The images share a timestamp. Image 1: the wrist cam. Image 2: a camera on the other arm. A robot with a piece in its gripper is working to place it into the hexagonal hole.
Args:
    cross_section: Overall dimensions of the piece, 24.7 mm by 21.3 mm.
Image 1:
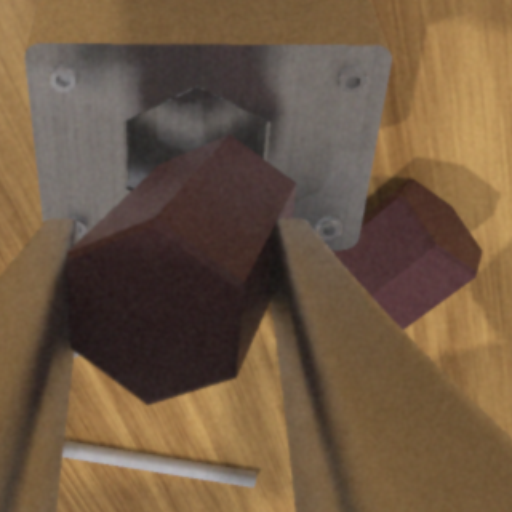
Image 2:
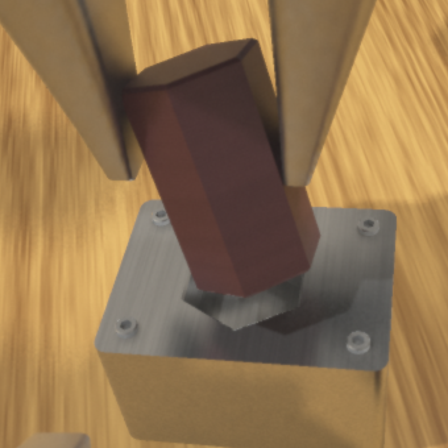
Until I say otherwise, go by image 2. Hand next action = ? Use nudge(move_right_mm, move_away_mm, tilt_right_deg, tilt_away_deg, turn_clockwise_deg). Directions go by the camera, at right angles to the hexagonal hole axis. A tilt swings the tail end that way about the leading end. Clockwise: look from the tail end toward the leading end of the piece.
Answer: nudge(-3.3, 5.2, 11, -23, 1)
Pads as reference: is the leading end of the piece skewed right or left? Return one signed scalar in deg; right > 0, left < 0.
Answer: 16
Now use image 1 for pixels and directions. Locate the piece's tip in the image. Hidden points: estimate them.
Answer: (225, 209)
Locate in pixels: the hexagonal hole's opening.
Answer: (195, 156)
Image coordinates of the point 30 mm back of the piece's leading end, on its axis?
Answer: (169, 288)
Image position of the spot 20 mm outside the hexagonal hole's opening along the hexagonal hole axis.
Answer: (198, 240)
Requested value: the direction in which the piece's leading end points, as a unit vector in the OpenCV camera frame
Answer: [0.28, -0.32, 0.90]
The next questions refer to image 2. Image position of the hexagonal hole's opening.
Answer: (245, 276)
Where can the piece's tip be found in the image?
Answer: (261, 265)
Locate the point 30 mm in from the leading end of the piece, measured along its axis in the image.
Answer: (205, 111)
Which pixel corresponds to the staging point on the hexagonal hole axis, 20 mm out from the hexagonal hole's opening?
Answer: (233, 201)
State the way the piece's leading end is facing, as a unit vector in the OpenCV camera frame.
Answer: [0.30, 0.85, 0.43]
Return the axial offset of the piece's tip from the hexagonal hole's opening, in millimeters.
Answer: 8 mm
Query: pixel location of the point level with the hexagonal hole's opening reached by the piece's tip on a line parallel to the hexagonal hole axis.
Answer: (265, 294)
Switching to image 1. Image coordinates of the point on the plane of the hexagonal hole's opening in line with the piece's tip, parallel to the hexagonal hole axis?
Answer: (222, 177)
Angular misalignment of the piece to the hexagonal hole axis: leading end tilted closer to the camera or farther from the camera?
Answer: farther
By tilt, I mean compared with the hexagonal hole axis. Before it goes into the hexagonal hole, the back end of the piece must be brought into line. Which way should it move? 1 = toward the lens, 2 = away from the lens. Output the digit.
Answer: 2
